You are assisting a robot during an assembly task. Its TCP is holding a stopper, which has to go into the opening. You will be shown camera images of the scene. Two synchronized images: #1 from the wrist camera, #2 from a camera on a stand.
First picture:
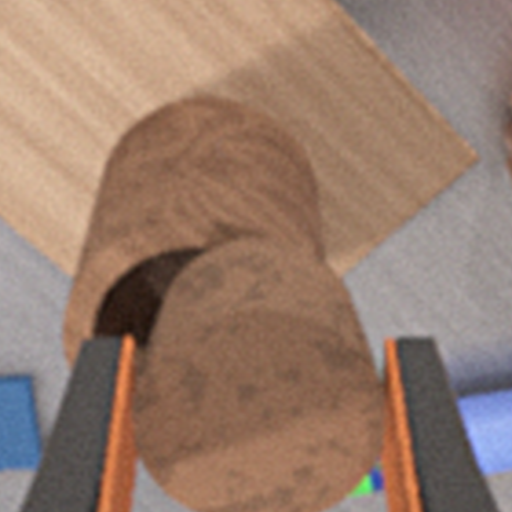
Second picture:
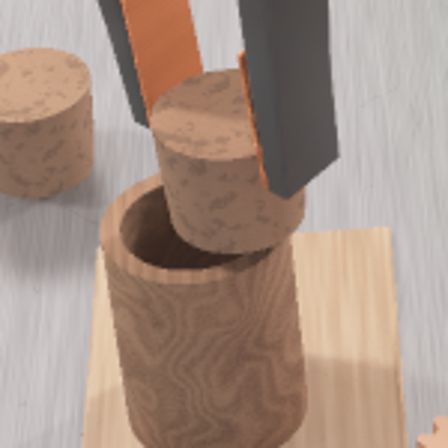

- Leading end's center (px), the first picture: (259, 328)
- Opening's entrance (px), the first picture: (198, 343)
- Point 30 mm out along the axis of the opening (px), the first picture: (188, 475)
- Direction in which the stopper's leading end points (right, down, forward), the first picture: [-0.03, -0.50, 0.86]
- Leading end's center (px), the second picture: (238, 212)
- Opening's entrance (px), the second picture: (194, 223)
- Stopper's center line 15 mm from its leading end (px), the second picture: (232, 148)
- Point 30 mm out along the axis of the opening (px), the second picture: (177, 96)
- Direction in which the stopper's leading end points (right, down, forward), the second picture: [0.10, 0.87, 0.48]
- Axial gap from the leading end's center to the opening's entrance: 3.7 mm
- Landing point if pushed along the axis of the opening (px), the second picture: (240, 227)
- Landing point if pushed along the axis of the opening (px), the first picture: (258, 314)
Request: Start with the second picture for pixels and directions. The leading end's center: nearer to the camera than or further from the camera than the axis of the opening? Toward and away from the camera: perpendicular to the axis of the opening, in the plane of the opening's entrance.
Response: Nearer
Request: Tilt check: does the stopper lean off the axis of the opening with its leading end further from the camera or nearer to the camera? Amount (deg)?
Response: 0.8° nearer
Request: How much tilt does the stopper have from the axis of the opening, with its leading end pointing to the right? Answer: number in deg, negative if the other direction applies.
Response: -0.9
